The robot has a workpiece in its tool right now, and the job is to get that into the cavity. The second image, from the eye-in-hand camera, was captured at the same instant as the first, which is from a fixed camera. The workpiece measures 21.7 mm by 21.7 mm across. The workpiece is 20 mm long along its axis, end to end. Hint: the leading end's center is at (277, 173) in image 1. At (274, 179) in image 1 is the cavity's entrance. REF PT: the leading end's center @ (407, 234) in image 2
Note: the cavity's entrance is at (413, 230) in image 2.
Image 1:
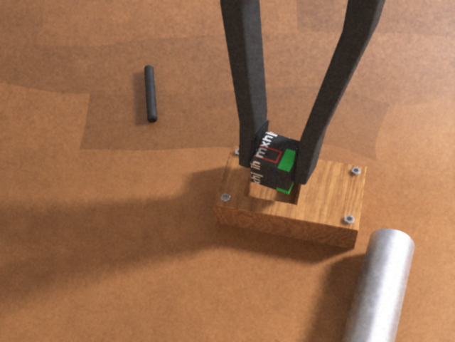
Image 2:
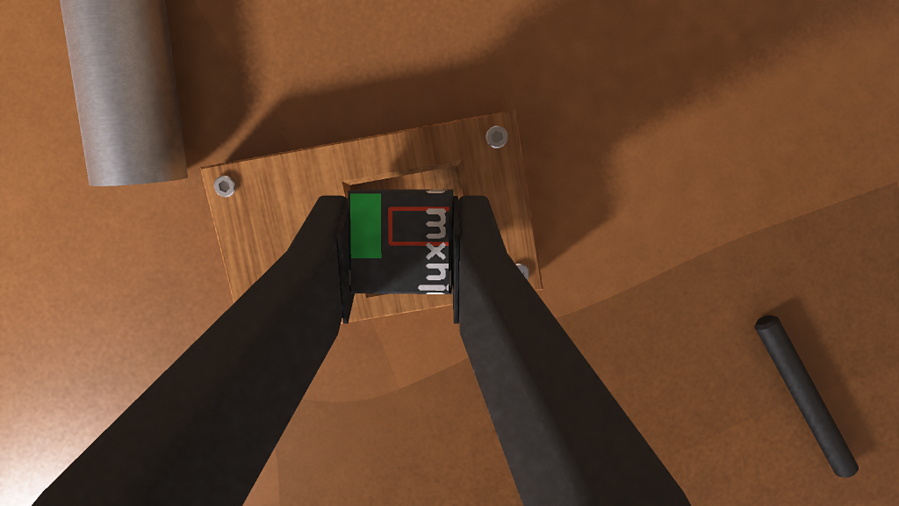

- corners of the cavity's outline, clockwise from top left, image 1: (256, 158), (302, 165), (294, 202), (245, 194)
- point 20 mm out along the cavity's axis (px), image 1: (276, 156)
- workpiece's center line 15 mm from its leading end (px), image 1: (277, 157)
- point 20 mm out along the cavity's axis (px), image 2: (408, 245)
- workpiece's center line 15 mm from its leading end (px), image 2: (402, 240)
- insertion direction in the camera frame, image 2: [0.02, -0.20, 0.98]
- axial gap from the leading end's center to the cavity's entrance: 5.9 mm
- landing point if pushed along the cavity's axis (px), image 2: (409, 230)
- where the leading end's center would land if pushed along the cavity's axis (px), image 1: (276, 180)

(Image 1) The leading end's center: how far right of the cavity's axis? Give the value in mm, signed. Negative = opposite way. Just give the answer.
1.0

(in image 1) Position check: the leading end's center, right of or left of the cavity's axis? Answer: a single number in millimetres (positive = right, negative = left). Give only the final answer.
1.0

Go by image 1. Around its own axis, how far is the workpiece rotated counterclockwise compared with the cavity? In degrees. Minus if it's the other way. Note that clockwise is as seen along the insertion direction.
-10

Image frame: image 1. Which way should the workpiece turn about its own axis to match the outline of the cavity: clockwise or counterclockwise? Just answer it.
counterclockwise

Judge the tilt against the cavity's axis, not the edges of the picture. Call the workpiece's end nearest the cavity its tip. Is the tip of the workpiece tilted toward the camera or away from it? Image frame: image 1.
away

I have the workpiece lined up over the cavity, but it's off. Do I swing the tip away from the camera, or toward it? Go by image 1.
Toward the camera.

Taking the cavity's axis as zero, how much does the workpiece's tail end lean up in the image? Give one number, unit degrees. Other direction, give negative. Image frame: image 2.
5

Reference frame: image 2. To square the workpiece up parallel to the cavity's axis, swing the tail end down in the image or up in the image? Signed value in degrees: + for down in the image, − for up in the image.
5

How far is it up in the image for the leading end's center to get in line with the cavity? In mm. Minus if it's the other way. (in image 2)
0.2
